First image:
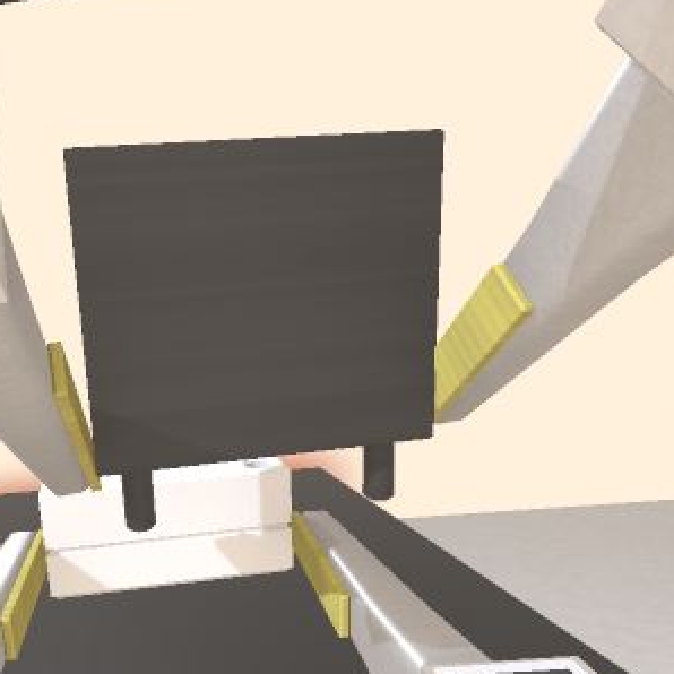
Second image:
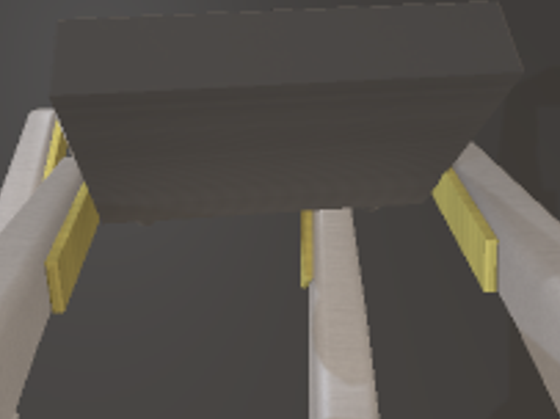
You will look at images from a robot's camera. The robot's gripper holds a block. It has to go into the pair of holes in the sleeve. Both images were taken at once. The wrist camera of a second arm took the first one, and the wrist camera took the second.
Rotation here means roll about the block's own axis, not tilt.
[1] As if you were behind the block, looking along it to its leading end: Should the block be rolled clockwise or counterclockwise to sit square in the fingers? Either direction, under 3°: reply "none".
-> none
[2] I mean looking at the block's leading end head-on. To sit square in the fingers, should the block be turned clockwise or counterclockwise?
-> Counterclockwise
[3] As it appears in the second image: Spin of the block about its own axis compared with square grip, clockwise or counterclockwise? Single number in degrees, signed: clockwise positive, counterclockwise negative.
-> -2
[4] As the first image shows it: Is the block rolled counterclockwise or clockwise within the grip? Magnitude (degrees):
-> 2° counterclockwise
